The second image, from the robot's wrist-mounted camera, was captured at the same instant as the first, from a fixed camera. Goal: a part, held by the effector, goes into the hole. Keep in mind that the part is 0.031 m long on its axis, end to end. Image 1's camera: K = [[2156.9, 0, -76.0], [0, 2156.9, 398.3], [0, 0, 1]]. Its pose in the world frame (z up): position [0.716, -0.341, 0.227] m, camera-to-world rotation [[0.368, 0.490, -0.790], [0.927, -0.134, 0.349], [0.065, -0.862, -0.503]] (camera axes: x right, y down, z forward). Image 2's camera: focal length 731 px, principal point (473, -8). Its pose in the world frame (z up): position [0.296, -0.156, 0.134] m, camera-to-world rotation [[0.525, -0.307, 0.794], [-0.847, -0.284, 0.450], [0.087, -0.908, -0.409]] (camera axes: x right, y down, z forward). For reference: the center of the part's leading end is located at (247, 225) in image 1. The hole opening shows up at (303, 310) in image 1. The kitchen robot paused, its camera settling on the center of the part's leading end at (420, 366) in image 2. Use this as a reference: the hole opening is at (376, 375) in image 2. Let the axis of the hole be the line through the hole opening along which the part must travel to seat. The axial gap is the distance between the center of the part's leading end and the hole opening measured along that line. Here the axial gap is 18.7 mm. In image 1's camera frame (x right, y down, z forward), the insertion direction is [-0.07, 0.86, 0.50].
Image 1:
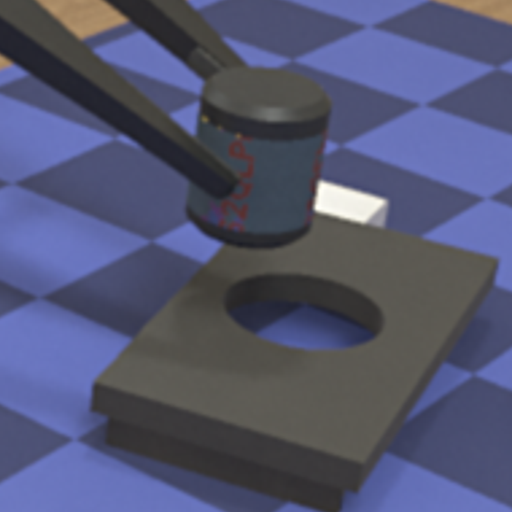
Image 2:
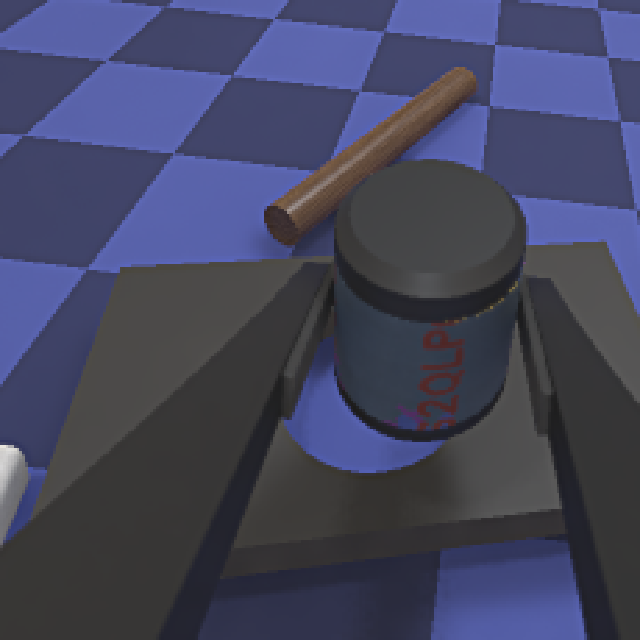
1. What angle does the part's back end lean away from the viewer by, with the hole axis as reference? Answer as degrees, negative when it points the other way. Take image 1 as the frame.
0
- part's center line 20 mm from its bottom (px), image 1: (260, 137)
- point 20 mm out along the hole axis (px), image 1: (318, 226)
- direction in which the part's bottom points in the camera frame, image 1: [-0.06, 0.86, 0.50]
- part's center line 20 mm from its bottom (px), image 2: (428, 271)
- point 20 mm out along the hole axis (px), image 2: (379, 294)
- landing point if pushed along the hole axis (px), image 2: (414, 445)
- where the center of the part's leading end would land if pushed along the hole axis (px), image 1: (234, 303)

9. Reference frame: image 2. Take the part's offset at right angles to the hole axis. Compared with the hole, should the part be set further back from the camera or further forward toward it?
Further back

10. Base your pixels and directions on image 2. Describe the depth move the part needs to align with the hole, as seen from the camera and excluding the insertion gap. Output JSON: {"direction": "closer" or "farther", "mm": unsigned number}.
{"direction": "farther", "mm": 13}

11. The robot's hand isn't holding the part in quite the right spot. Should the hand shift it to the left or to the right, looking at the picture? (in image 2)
It should shift it to the left.
